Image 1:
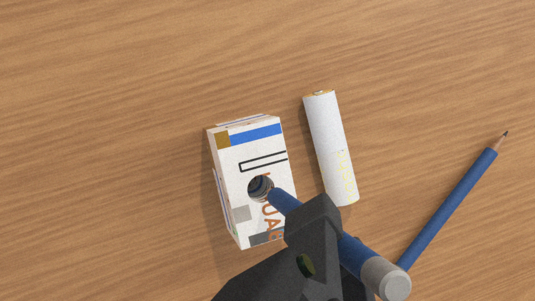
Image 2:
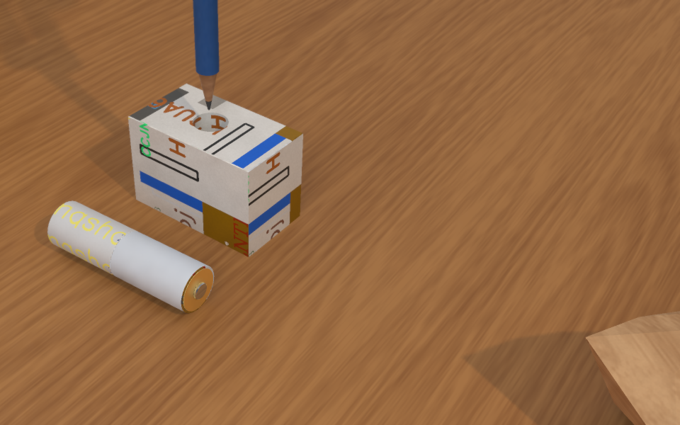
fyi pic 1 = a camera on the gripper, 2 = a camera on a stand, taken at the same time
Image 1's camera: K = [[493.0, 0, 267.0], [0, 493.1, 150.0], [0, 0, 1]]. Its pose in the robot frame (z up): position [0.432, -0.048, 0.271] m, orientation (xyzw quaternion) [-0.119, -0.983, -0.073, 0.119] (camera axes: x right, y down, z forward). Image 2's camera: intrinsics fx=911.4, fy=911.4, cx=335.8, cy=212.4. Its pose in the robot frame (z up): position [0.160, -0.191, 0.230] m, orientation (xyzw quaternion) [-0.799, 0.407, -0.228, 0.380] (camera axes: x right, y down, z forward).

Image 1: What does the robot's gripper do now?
It's lined up and straight, so slide it straight in.
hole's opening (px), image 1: (261, 189)
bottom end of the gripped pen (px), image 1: (266, 189)
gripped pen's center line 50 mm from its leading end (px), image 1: (299, 214)
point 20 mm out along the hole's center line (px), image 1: (271, 197)
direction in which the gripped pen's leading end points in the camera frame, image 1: [-0.25, -0.11, 0.96]
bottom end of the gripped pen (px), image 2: (208, 109)
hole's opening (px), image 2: (210, 122)
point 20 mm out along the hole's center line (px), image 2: (209, 76)
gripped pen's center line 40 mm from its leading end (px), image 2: (205, 12)
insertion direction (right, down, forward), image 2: [-0.05, 0.79, 0.61]
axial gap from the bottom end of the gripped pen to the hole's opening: 6.6 mm
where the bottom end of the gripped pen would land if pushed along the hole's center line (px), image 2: (209, 124)
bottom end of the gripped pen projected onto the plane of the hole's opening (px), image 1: (263, 187)
